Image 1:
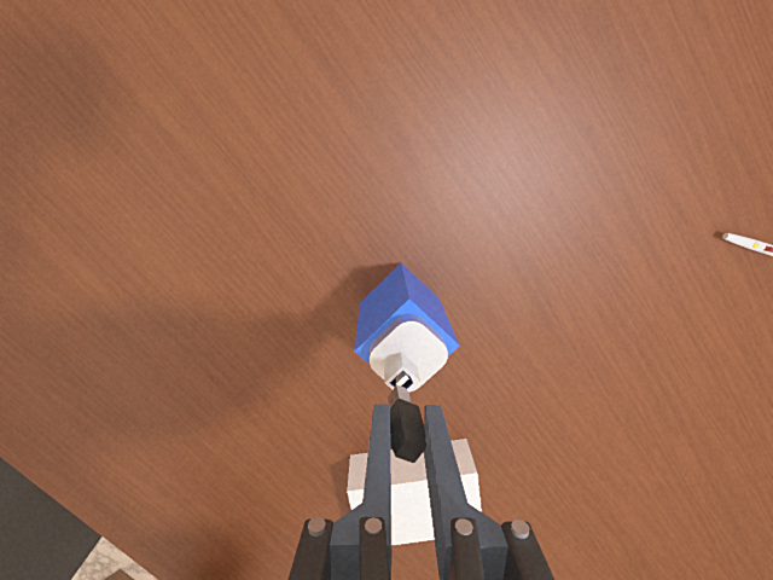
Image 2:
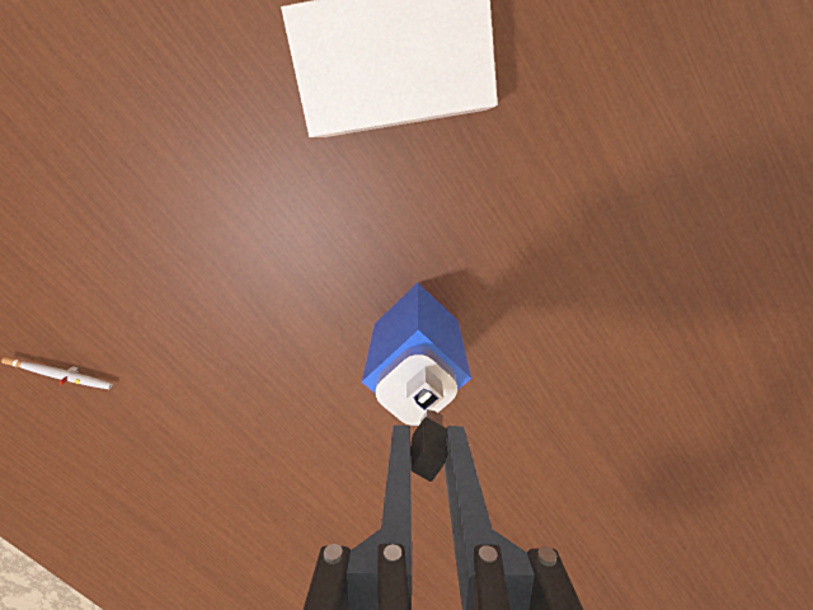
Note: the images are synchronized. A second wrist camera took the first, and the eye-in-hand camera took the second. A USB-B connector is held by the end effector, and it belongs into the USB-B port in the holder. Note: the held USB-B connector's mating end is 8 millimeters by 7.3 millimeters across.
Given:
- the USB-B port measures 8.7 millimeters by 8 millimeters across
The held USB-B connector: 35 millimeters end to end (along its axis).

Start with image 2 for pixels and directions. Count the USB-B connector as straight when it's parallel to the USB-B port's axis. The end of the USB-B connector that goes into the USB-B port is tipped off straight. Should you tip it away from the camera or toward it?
toward
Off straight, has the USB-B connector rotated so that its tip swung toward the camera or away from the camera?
Away from the camera
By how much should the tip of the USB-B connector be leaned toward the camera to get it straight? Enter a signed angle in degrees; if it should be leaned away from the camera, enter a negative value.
6°
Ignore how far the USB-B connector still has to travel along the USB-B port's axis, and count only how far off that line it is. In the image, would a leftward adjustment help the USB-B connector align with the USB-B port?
Yes
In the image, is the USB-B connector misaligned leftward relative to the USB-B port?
No
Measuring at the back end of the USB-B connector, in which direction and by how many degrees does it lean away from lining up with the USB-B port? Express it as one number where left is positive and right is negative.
+4°
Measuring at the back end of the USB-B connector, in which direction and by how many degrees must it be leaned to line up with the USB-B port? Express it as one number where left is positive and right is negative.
-4°
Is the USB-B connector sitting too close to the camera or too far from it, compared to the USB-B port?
Too far
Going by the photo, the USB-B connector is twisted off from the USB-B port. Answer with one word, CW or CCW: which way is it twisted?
CCW
